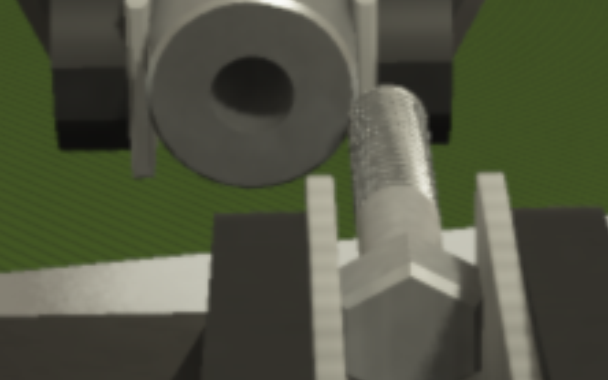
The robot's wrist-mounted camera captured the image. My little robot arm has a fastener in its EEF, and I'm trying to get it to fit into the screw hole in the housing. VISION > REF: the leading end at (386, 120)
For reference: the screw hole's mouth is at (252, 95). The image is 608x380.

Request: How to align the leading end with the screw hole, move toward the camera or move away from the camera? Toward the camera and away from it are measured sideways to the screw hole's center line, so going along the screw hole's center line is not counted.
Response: toward
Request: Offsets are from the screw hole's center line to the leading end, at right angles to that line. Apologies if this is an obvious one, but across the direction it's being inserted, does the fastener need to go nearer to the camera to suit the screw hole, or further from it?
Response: nearer
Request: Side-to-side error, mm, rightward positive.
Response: 8.4 mm
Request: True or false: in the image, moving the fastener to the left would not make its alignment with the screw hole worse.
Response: True
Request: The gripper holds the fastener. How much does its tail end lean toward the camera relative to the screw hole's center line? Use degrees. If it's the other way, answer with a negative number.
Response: 0.0
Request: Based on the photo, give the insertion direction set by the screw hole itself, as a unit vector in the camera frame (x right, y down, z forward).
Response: [-0.02, -0.45, 0.89]
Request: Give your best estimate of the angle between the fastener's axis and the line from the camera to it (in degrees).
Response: 24.6 degrees
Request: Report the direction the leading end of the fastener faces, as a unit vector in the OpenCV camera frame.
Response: [-0.02, -0.45, 0.89]
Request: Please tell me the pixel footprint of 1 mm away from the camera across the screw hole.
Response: 14.5
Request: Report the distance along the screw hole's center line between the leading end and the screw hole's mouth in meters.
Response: 0.0017 m
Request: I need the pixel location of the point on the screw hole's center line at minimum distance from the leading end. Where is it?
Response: (252, 106)
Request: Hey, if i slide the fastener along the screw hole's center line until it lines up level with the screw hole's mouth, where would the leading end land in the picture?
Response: (385, 109)
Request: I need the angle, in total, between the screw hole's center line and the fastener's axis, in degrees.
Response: 0.0 degrees
